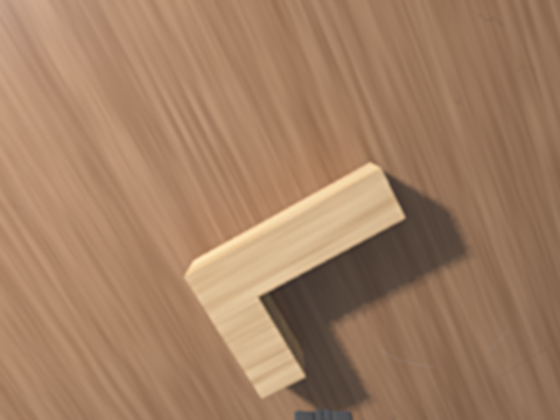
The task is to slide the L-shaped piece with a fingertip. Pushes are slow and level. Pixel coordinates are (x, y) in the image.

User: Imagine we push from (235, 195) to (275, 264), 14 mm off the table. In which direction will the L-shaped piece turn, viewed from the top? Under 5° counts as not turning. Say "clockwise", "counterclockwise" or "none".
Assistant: none

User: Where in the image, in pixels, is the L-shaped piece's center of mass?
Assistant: (281, 272)

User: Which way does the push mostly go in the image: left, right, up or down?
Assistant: down
